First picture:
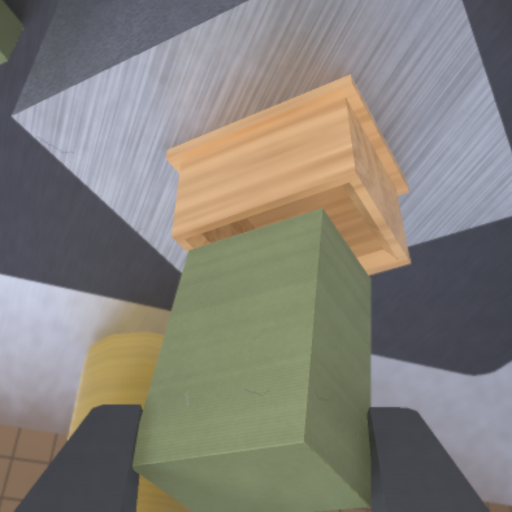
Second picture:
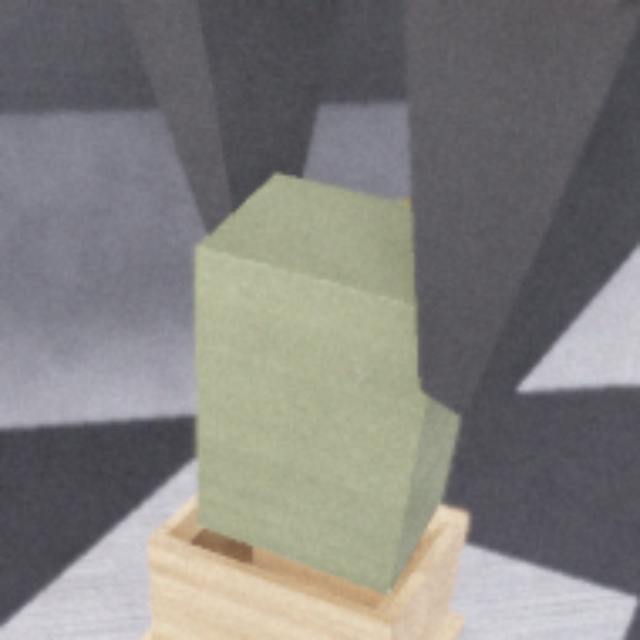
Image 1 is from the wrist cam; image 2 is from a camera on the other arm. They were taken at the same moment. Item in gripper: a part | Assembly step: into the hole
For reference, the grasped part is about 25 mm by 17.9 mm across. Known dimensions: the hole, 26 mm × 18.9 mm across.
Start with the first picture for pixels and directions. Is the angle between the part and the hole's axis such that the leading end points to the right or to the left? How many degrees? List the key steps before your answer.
Leading end at [279, 263]
30 mm back along its center line: [255, 434]
If it were straight, that would be at [282, 443]
The difference has a component of 26.5 px to the left
At about 7.48 px/mm, that's 26.5 / 7.48 = 3.5 mm
Its tail end leans asin(3.5 / 30) = 7° that way, so its leading end points to the right
Answer: Right, 7°
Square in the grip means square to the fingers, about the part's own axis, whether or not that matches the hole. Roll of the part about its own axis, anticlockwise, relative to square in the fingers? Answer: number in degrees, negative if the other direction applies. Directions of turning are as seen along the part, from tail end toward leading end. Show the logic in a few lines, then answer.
Across its leading end, its midline runs from [217, 281] to [348, 244]
Square in the fingers, that would run from [205, 255] to [354, 271]
So it's rolled about 31° anticlockwise
Answer: +31
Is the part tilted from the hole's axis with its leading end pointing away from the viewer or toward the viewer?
Away
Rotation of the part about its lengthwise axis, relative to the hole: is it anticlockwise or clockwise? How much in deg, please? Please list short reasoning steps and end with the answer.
Across its leading end, its midline runs from [217, 281] to [348, 244]
Matched to the hole, that would run from [216, 279] to [349, 246]
So it's rolled about 2° anticlockwise
Answer: Anticlockwise, 2°
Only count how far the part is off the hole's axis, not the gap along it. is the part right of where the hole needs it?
no
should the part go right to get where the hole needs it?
yes
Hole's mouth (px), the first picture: [293, 250]
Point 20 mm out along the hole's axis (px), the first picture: [297, 356]
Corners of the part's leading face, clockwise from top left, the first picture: [188, 249], [322, 206], [370, 278], [243, 310]
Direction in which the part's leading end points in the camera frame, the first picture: [0.13, -0.69, 0.72]
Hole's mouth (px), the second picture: [311, 525]
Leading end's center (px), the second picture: [320, 515]
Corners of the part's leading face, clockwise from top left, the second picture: [261, 444], [440, 504], [388, 597], [197, 526]
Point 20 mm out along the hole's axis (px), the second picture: [323, 383]
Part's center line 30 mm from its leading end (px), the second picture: [344, 299]
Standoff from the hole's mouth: 3.3 mm
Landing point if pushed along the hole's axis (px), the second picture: [318, 537]
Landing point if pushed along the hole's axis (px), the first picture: [279, 247]
